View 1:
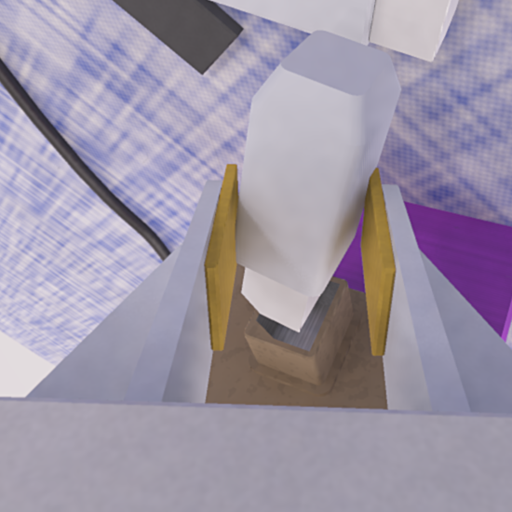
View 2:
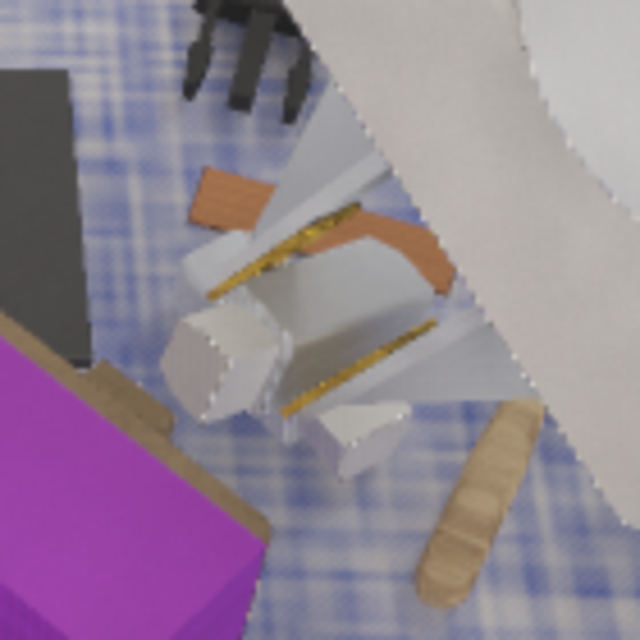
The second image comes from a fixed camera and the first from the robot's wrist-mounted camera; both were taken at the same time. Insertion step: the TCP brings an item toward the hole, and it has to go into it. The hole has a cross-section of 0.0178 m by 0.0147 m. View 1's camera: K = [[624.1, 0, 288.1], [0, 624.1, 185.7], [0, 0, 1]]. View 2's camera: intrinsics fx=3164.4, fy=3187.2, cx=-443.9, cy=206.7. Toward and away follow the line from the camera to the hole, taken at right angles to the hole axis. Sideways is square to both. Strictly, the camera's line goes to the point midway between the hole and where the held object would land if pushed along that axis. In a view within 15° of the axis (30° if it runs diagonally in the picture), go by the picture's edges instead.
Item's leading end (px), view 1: (285, 288)
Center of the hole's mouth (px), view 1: (295, 306)
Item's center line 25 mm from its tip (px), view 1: (305, 200)
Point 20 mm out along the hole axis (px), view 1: (279, 258)
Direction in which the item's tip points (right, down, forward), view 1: [-0.15, 0.74, 0.65]
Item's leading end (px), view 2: (191, 368)
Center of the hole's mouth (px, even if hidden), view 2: (132, 417)
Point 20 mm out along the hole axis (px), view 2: (202, 354)
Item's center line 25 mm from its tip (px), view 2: (290, 334)
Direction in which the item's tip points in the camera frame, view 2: [-0.85, 0.23, -0.48]
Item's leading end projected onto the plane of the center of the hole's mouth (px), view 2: (141, 412)
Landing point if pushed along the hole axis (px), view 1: (296, 321)
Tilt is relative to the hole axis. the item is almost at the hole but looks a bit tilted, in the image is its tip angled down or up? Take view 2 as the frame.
its tip is angled up.
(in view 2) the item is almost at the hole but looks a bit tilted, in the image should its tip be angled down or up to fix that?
its tip should be angled down.
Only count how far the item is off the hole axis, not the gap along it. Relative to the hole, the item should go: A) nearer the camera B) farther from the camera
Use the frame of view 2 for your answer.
B
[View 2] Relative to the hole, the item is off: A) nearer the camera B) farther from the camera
A
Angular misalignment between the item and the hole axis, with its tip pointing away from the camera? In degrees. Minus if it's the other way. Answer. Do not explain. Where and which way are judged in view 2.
-10
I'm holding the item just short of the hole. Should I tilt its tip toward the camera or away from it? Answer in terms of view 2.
Away from the camera.
